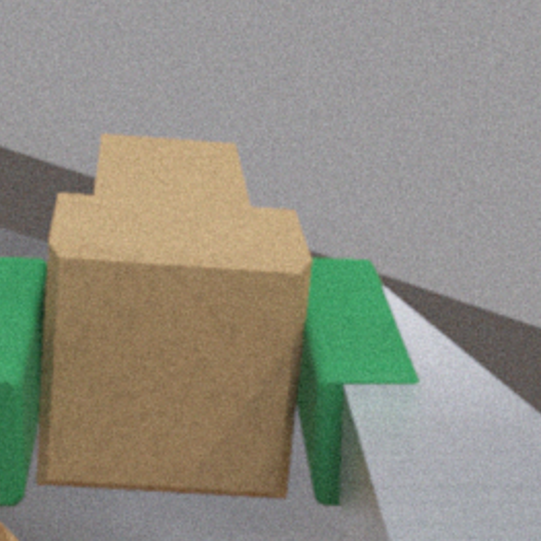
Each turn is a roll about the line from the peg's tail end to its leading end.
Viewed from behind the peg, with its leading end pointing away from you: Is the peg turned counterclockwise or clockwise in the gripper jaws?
Clockwise
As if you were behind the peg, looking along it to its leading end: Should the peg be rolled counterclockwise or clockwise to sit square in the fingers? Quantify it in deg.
4° counterclockwise
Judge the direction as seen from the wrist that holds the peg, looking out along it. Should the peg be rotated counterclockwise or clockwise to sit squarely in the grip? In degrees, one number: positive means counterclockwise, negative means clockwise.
4
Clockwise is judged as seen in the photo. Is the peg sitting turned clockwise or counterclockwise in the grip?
Clockwise
